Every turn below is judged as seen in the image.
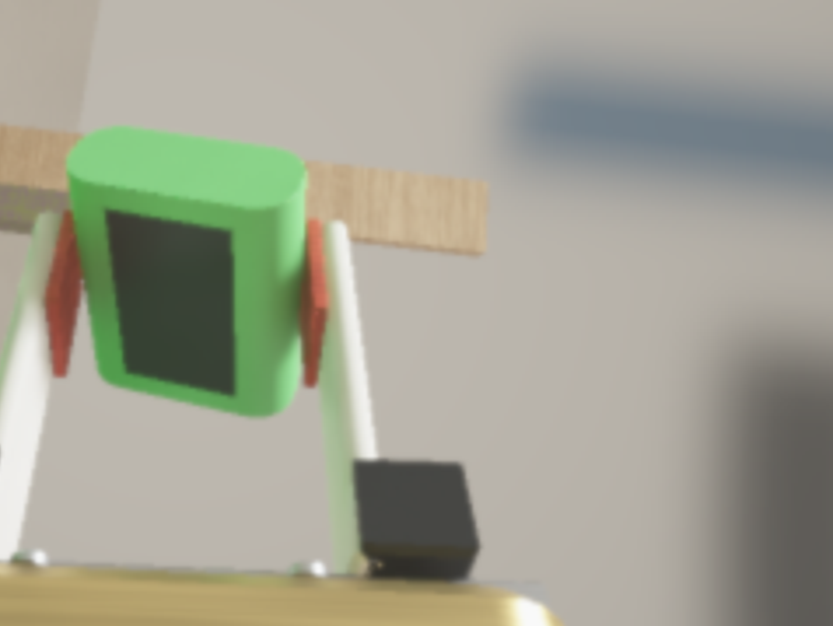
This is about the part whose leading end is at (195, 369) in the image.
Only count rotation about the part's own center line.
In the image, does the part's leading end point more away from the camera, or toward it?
away
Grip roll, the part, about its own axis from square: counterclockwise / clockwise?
clockwise
